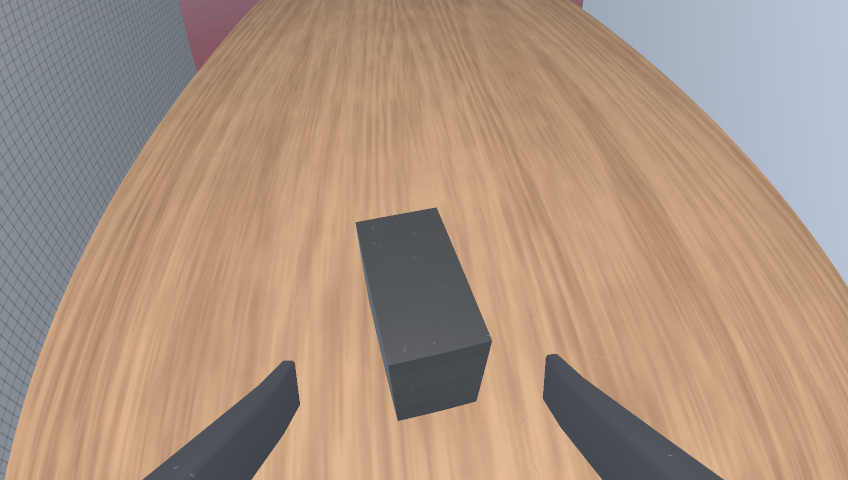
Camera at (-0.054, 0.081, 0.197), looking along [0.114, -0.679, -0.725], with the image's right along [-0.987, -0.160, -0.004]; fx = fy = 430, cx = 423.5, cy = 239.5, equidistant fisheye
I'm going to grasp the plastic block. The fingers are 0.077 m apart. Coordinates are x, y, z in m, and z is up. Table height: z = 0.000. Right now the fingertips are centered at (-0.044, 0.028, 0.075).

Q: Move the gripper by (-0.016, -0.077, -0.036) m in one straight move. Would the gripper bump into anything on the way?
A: Yes.

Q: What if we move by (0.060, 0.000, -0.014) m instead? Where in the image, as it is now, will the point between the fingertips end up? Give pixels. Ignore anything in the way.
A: (257, 369)

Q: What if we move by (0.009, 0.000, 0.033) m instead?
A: (381, 322)
